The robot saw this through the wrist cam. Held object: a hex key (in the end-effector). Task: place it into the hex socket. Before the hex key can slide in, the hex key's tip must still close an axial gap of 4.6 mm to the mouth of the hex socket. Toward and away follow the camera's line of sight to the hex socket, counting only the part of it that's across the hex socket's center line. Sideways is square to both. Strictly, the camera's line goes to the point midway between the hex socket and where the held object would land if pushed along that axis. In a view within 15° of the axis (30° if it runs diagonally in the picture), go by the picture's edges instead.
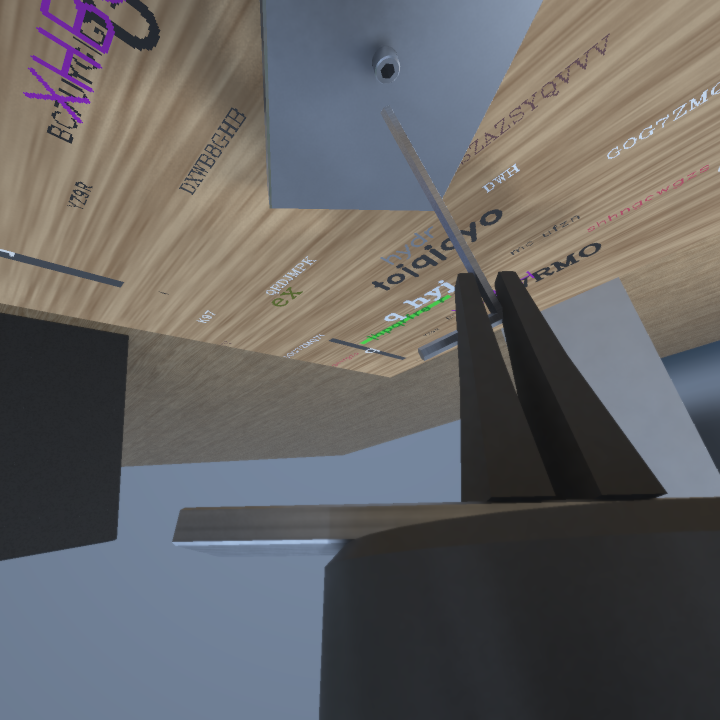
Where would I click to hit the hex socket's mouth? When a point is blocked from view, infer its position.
(387, 71)

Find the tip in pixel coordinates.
(385, 110)

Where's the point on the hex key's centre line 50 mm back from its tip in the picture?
(463, 251)

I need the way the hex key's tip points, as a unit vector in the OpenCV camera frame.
[-0.44, -0.89, 0.12]

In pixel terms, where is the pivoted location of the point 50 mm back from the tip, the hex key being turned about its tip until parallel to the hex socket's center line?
(425, 242)

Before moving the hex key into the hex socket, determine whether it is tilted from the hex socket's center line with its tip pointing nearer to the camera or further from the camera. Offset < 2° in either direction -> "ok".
nearer

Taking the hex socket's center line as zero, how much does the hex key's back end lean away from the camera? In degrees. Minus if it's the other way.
+17

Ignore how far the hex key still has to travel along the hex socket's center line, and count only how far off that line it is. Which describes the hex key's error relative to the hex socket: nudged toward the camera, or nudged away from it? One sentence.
It's nudged away from the camera.

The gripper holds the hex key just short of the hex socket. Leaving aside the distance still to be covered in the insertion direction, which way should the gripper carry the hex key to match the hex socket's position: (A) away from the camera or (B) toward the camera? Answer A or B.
B

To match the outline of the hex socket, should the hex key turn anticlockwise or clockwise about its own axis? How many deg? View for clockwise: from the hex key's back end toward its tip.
clockwise, 13°

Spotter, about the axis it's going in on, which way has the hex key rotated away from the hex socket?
Counterclockwise

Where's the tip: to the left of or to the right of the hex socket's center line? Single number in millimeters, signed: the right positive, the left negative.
-4

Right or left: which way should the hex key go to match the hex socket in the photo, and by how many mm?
Right, 4 mm
